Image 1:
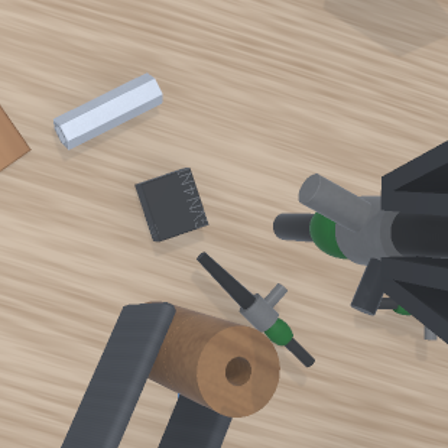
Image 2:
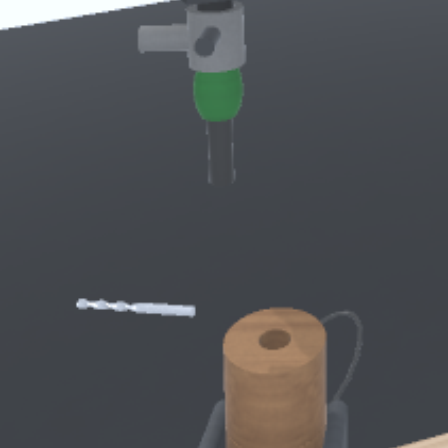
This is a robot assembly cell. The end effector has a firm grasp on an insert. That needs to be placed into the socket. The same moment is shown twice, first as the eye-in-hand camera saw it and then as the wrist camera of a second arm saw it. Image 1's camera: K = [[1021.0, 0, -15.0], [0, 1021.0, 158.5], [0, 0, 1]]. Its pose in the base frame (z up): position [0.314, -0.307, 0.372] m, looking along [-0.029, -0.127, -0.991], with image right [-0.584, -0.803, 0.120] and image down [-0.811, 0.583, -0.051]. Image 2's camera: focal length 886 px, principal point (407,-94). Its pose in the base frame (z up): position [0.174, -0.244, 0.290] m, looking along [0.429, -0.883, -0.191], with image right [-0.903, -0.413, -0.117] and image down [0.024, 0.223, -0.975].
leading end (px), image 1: (284,226)
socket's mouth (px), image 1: (238,371)
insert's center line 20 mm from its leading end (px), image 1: (358,230)
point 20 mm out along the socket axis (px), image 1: (301,395)
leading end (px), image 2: (222,181)
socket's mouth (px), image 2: (275,338)
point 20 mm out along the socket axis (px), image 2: (272,219)
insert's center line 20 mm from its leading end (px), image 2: (217,73)
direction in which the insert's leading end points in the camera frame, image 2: [0.01, 0.99, 0.15]
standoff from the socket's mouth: 1.48 cm
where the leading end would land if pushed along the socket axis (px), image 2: (224,257)
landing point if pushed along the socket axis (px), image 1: (239,222)
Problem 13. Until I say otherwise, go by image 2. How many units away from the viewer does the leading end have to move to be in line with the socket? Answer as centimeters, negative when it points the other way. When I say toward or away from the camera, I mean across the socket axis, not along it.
-2.46
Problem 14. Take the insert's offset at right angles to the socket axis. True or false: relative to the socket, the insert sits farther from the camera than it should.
True
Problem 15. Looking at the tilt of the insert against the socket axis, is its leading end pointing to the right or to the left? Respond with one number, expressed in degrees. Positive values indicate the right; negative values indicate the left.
1
